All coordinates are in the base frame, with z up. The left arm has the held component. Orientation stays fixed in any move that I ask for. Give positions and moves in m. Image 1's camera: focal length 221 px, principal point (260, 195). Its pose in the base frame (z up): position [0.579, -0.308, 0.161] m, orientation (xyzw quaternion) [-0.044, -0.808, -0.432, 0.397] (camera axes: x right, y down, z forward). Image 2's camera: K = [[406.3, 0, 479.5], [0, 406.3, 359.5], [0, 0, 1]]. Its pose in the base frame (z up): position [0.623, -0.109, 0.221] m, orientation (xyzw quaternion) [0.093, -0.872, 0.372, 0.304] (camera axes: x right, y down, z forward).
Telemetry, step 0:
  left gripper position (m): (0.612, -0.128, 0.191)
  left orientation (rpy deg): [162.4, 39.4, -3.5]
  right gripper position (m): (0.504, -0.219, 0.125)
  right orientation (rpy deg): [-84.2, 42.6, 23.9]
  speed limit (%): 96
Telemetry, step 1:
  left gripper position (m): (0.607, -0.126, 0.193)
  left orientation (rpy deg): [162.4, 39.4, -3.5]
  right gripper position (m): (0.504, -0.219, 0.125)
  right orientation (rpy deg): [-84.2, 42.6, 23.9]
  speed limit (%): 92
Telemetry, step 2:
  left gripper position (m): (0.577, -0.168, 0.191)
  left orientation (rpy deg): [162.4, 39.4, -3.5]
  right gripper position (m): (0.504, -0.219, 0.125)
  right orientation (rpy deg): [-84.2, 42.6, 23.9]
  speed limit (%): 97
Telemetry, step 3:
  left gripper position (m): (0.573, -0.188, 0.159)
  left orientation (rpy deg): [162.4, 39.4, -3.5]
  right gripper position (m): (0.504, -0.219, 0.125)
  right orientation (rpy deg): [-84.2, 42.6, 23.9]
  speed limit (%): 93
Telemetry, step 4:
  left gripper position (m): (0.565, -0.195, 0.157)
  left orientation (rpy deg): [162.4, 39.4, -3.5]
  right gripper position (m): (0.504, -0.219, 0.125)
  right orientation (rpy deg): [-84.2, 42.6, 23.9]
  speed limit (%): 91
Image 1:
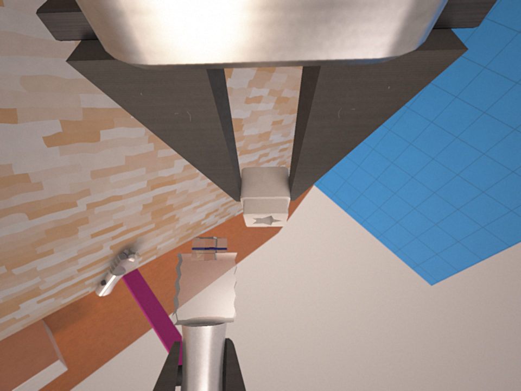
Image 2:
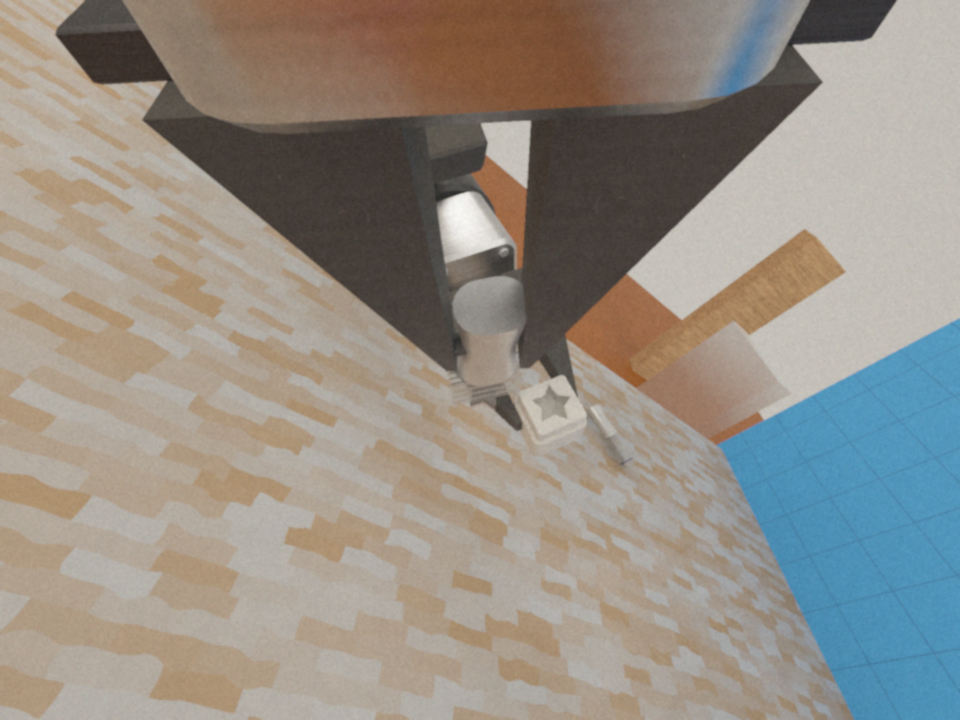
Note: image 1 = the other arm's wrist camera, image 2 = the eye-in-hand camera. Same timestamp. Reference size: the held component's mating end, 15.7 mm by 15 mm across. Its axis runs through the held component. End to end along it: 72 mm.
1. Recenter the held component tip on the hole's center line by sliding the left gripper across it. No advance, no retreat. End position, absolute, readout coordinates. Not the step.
(0.543, -0.193, 0.175)

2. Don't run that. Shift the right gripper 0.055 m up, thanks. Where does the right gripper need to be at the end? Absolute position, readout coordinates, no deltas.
(0.504, -0.219, 0.180)
